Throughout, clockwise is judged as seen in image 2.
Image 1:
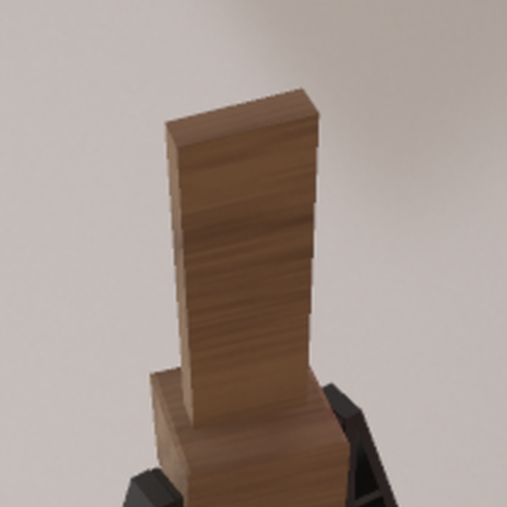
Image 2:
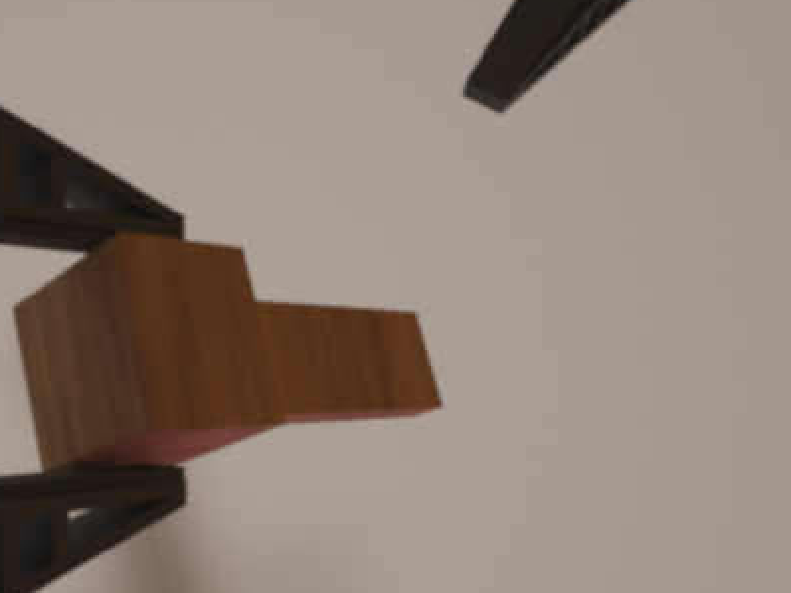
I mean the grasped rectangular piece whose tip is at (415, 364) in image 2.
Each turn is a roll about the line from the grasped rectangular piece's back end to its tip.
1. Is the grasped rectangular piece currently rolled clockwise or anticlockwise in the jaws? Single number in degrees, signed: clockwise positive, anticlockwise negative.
-17
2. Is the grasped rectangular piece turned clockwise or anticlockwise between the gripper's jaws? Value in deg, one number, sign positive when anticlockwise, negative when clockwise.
+17
